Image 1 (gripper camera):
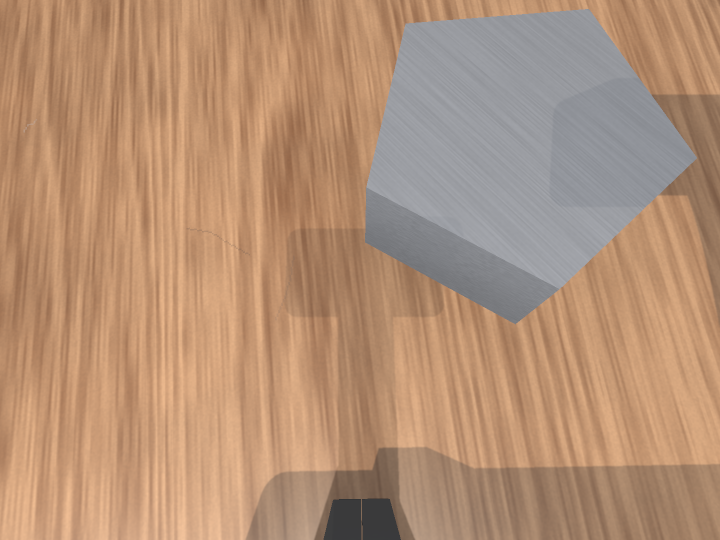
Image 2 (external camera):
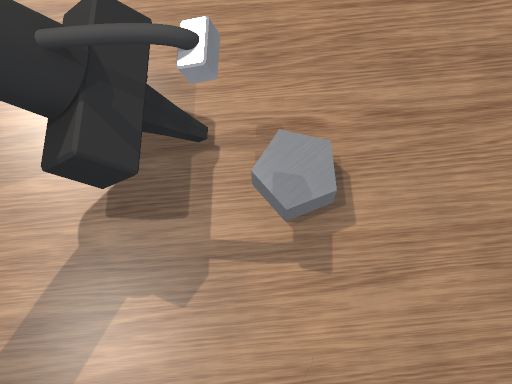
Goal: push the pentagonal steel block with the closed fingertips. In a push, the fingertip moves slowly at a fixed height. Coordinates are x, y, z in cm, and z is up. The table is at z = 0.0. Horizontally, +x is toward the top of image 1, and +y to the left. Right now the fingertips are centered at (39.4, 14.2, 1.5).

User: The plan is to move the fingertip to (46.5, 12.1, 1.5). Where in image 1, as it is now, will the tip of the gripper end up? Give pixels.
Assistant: (443, 215)

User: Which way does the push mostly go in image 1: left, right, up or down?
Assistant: up

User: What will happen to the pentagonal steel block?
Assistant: It slides, and turns clockwise by about 5° (seen from above).

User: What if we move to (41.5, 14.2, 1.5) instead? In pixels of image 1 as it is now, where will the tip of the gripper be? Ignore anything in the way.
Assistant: (361, 416)

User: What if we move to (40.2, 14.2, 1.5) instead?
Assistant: (361, 477)
